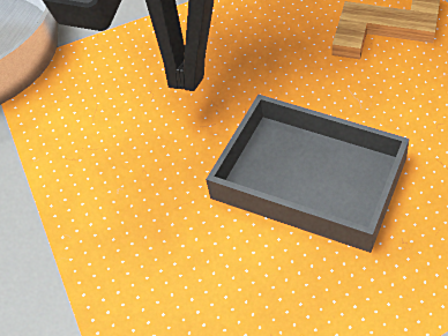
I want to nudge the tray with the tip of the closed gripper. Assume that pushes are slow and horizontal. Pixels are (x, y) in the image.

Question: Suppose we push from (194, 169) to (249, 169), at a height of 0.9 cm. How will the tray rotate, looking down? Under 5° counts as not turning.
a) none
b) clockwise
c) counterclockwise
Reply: a
